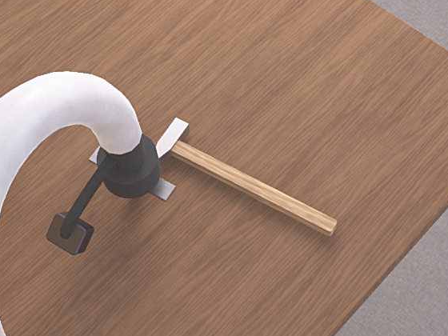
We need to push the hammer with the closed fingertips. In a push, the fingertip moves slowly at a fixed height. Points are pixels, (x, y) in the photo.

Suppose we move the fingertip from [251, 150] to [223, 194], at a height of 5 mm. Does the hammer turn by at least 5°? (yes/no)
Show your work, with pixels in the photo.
In the photo, it goes mostly down.
The center of mass is at [183, 149].
The push's line passes right of the center of mass.
Pushing down, right of the center of mass, turns it clockwise.
Answer: yes
